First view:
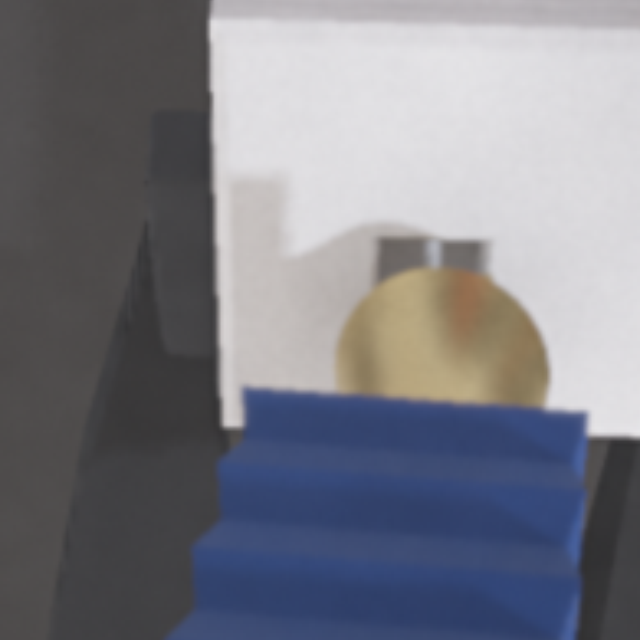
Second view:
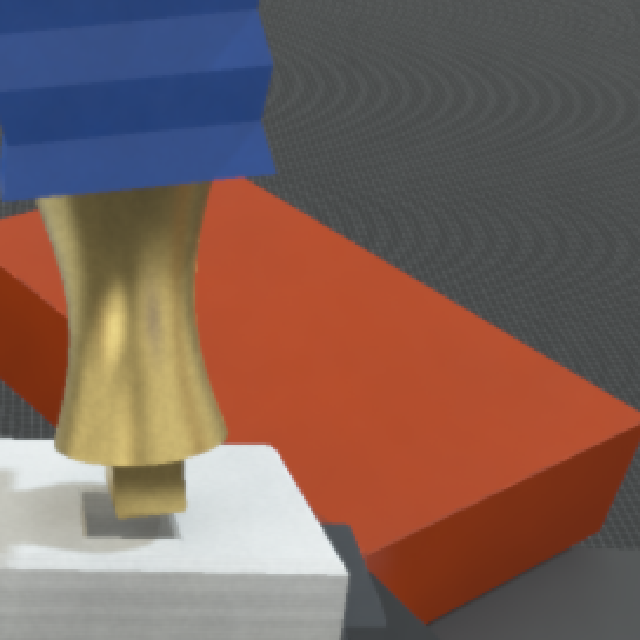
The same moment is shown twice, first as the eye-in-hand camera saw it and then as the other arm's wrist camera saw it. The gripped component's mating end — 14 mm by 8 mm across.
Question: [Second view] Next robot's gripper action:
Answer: Swing the gripped component's back end 7.3° right, pivoting on its tip. Shift the gripped component 2.0 mm left. Then slide it straight in.
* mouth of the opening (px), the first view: (428, 315)
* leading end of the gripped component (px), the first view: (448, 334)
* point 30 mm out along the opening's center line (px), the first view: (437, 520)
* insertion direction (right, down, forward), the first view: [0.00, -0.72, 0.69]
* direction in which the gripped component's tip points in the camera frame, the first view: [0.12, -0.69, 0.72]
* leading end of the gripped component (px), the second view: (144, 497)
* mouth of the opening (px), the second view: (126, 511)
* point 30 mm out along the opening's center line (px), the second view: (141, 252)
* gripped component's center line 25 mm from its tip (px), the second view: (129, 281)
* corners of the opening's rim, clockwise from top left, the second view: (82, 487), (161, 489), (176, 537), (88, 535)
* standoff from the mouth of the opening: 2.0 mm
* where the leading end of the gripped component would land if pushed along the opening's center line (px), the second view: (143, 513)
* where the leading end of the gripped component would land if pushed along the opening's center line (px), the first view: (447, 321)
